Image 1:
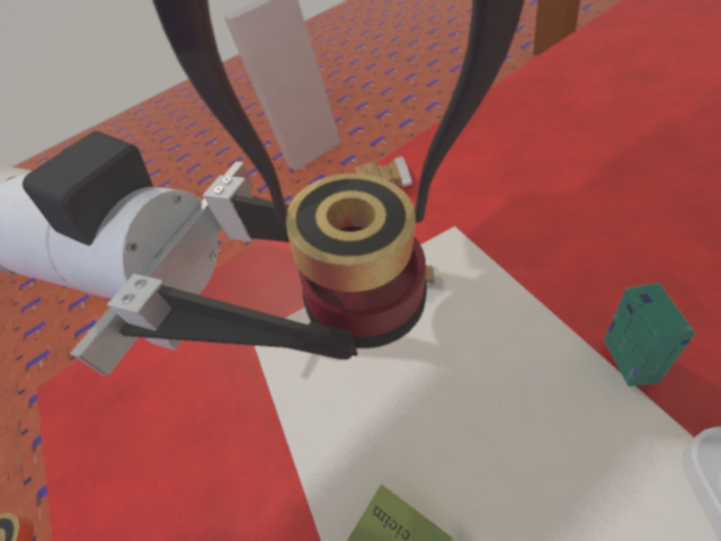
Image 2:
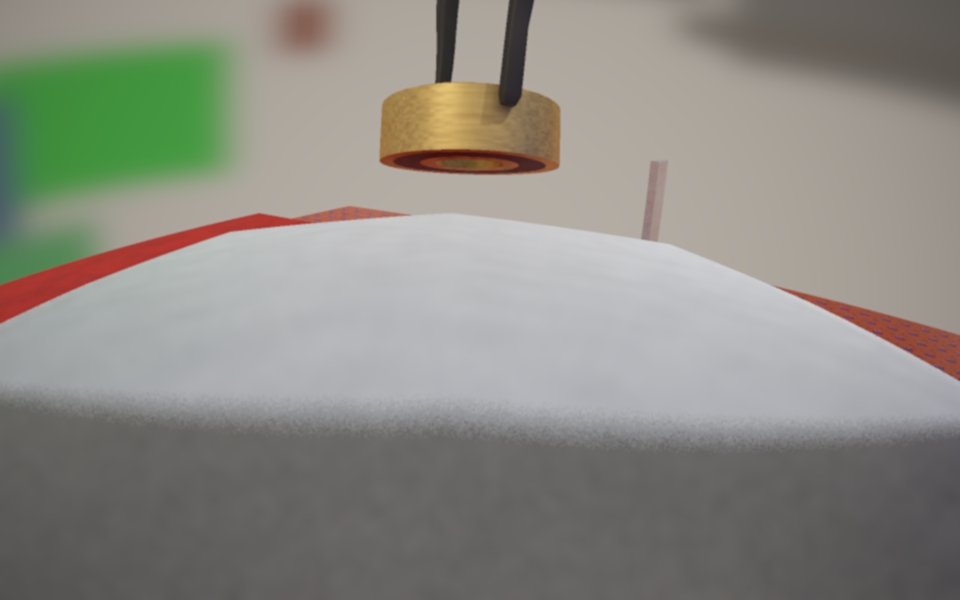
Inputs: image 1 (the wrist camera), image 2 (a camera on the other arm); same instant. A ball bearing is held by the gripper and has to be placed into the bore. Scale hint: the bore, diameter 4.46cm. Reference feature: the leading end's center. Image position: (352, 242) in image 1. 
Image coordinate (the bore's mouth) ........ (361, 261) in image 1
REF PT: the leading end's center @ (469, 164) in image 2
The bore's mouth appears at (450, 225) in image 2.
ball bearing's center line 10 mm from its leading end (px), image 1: (351, 223)
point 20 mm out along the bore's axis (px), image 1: (358, 226)
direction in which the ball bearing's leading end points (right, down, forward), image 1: [0.01, 0.61, 0.79]
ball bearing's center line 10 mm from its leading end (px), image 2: (470, 124)
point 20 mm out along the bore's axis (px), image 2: (453, 145)
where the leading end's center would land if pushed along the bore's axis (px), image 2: (467, 226)
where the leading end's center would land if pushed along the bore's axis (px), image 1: (355, 268)
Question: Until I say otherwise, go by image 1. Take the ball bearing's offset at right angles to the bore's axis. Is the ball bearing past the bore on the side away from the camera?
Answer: No
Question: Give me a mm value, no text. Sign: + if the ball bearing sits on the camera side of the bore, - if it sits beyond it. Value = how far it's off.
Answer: 3.2
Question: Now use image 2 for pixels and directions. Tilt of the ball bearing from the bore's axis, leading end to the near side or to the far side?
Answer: near side
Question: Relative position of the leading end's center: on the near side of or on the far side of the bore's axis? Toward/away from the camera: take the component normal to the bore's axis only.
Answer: near side
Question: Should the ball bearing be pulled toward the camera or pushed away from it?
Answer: pushed
